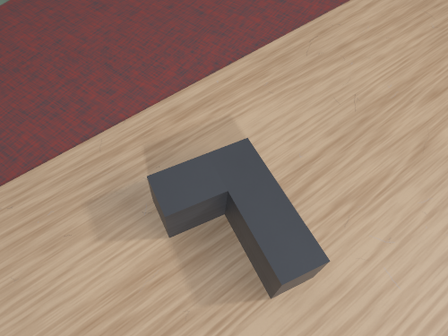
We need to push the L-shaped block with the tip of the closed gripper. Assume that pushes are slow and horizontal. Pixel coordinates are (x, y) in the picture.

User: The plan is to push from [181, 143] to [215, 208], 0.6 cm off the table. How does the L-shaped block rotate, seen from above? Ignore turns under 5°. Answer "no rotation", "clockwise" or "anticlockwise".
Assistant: anticlockwise
